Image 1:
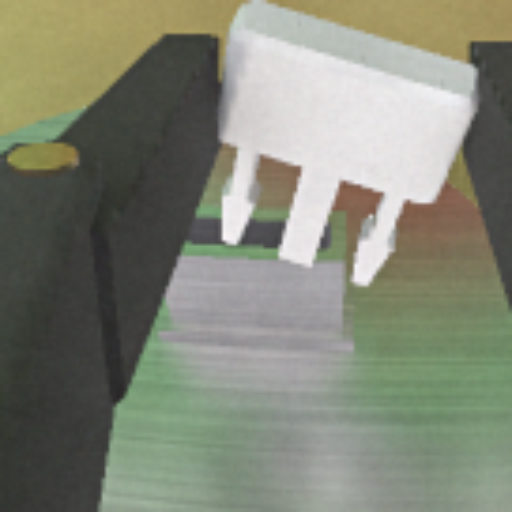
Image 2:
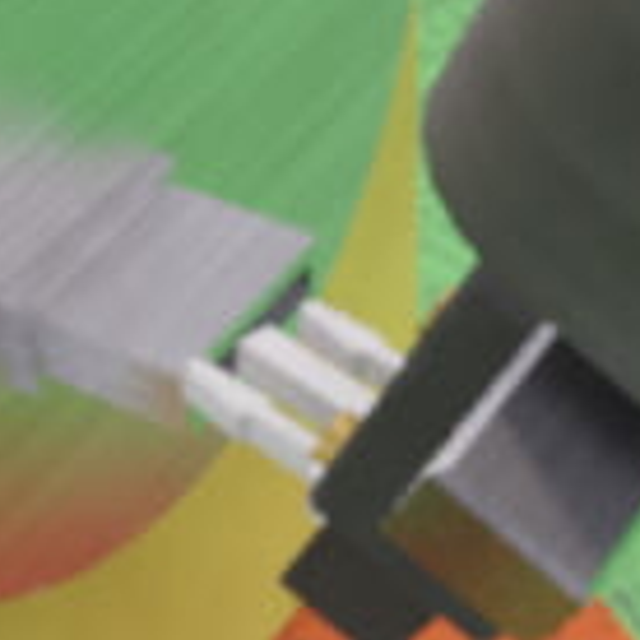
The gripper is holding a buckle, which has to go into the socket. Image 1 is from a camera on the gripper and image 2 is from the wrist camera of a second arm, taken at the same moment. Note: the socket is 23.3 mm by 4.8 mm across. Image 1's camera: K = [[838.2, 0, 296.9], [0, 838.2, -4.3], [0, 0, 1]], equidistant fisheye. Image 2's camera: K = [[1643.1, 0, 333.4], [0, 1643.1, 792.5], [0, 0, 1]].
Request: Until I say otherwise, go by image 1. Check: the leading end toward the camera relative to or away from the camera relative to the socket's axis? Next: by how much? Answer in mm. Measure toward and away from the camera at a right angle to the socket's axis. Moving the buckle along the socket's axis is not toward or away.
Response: 6.8 mm toward
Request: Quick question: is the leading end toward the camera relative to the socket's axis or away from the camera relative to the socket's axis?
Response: Toward
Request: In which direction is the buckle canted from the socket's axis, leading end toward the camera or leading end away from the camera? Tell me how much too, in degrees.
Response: 1 deg toward
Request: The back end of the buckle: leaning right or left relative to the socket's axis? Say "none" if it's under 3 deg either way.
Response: Right
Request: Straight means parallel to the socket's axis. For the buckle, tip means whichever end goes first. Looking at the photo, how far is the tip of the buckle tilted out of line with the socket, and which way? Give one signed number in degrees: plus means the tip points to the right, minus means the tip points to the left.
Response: -11°
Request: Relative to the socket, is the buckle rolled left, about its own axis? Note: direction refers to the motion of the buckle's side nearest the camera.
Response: Yes
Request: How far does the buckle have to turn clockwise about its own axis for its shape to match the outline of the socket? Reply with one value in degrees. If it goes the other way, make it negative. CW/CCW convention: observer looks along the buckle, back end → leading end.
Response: -12
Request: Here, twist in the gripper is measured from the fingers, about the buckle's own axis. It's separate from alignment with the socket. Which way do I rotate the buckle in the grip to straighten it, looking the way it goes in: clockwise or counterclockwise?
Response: counterclockwise
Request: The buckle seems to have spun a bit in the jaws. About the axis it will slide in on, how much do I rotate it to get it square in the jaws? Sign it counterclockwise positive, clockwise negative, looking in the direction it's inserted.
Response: 12°
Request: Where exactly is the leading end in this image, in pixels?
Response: (297, 252)
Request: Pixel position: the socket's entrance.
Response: (249, 232)
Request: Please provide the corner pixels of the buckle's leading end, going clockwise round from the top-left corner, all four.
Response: (230, 217), (373, 262), (367, 286), (220, 240)
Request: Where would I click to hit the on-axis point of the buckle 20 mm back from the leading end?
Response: (326, 157)
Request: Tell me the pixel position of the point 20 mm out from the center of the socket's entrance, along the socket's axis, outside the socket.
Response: (239, 144)
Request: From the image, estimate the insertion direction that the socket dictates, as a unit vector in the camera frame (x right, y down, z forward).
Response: [0.02, 0.76, 0.65]
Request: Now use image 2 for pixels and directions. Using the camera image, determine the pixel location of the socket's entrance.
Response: (256, 335)
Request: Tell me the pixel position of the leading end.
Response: (250, 347)
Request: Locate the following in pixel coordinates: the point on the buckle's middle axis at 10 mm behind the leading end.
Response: (316, 391)
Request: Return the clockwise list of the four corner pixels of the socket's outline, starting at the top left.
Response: (309, 260), (311, 293), (201, 413), (196, 381)
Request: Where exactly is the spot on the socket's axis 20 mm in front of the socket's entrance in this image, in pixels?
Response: (405, 394)
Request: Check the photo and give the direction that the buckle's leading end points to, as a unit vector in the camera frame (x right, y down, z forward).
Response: [-0.73, -0.57, 0.37]
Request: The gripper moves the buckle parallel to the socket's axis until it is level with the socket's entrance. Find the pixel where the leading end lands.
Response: (215, 333)
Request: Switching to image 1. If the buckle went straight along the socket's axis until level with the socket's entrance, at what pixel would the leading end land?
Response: (298, 269)
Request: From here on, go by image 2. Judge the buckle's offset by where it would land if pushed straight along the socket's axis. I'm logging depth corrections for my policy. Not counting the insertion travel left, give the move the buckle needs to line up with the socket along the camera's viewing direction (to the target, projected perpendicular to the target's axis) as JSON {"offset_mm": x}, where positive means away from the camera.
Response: {"offset_mm": 9.2}
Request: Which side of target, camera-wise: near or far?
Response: Near.
